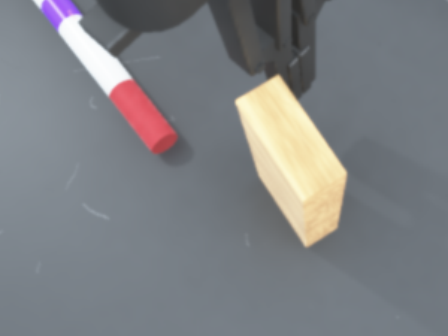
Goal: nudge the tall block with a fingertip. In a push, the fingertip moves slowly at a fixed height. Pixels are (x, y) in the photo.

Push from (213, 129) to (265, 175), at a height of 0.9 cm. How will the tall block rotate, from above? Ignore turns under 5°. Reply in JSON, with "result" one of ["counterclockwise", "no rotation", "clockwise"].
{"result": "no rotation"}
